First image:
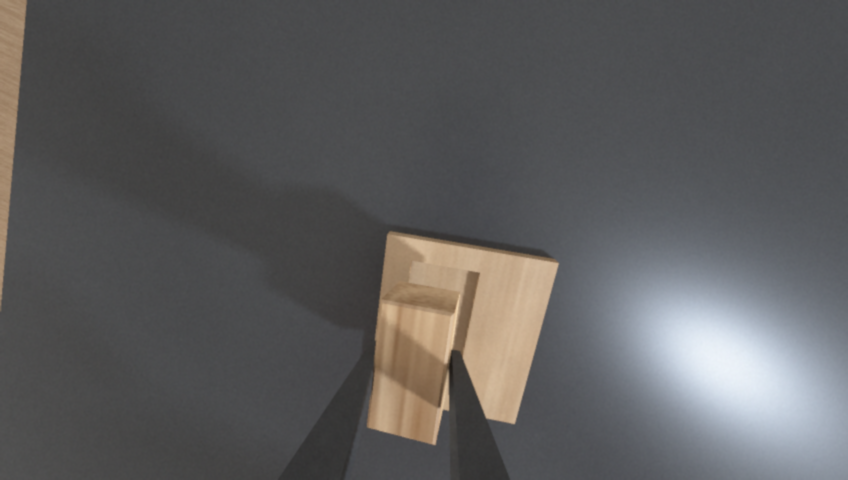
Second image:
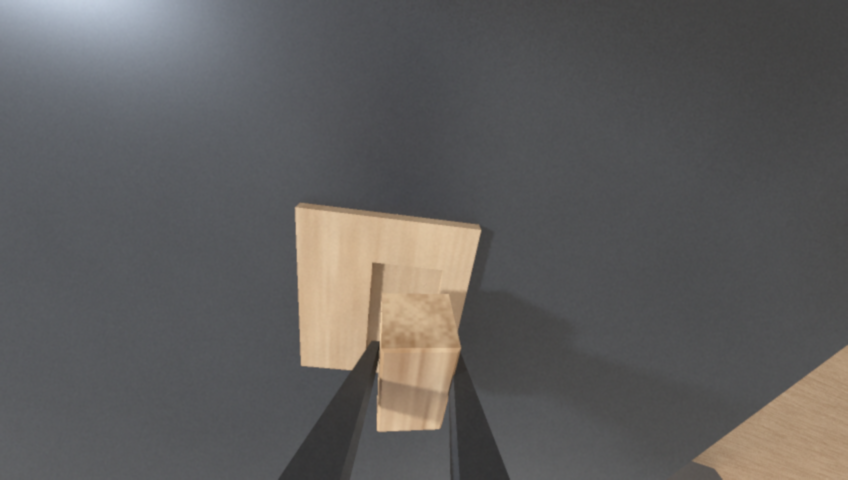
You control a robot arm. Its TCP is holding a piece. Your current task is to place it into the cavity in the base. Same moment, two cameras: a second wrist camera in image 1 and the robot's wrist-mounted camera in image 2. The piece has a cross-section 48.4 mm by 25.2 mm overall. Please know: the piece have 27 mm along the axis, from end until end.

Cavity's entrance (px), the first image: [435, 320]
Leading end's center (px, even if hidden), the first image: [422, 340]
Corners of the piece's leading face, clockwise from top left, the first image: [402, 283], [457, 293], [442, 397], [390, 385]
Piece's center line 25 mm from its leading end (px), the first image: [408, 371]
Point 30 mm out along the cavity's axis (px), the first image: [430, 360]
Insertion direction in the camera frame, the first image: [0.11, -0.26, 0.96]
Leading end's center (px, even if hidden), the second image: [410, 335]
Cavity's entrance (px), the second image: [401, 316]
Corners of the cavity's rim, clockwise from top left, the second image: [372, 262], [443, 270], [426, 362], [364, 356]
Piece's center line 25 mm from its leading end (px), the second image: [414, 391]
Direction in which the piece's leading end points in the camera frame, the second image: [-0.09, -0.55, 0.83]
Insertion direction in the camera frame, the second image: [-0.01, -0.43, 0.90]
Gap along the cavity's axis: 14.4 mm
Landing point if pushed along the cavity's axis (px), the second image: [411, 313]
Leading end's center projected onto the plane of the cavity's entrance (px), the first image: [426, 323]

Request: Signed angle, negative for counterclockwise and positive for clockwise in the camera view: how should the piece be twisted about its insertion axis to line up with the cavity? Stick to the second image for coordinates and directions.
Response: 2°

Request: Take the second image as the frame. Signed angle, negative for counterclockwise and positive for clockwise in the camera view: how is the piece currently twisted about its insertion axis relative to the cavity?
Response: -2°

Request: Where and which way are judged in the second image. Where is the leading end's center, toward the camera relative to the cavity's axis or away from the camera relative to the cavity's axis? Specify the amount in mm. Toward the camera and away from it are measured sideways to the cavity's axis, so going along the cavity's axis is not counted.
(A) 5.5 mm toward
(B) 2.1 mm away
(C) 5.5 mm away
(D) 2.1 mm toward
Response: D

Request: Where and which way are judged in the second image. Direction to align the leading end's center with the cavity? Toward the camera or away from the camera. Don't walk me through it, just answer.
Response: Away

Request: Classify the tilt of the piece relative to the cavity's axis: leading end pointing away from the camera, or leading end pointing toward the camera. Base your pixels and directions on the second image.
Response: Toward

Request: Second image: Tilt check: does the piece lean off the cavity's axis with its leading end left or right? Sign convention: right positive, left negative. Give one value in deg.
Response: -5
